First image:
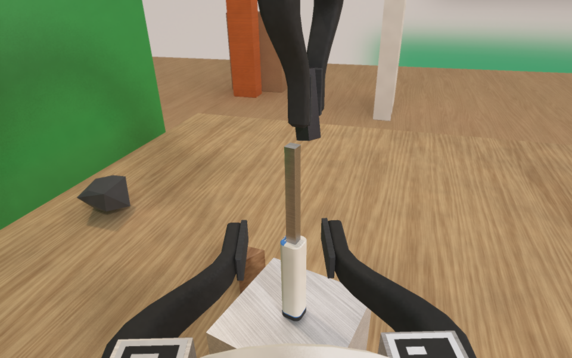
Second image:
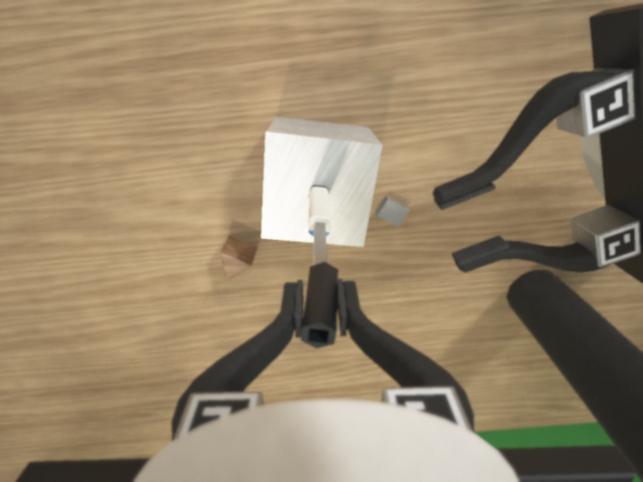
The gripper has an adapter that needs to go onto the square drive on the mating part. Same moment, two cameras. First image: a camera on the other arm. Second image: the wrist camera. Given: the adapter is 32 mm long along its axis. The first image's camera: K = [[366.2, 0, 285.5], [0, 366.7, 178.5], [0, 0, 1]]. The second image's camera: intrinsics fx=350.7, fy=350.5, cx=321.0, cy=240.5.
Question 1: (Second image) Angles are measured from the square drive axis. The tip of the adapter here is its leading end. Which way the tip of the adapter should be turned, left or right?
It should be turned to the left.
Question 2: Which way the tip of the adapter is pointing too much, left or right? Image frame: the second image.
It points too much to the right.
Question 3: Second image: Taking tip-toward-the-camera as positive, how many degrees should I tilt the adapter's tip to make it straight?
-8 degrees
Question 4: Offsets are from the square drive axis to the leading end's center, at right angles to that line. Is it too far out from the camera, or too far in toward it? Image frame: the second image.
Too far in toward the camera, 8.7 mm.
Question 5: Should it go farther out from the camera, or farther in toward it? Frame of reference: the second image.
Farther out from the camera, 8.7 mm.
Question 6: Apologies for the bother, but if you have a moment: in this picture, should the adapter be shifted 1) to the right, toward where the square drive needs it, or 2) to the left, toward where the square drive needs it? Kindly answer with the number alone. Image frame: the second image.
2
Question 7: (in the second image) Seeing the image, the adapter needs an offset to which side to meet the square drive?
The left
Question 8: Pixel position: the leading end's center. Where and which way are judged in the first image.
(308, 137)
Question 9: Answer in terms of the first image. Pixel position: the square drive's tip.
(292, 145)
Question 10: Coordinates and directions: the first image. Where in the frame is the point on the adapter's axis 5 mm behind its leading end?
(307, 127)
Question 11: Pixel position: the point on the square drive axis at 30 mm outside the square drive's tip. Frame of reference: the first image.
(291, 85)
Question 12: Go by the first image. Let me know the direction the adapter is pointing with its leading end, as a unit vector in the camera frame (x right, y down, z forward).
[0.12, 0.93, 0.35]
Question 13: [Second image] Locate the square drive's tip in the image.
(321, 283)
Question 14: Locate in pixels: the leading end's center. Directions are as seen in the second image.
(323, 273)
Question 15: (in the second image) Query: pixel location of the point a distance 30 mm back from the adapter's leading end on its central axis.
(318, 331)
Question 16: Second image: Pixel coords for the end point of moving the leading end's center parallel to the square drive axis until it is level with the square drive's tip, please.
(323, 266)
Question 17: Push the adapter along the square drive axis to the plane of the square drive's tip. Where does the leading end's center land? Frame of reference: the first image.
(308, 148)
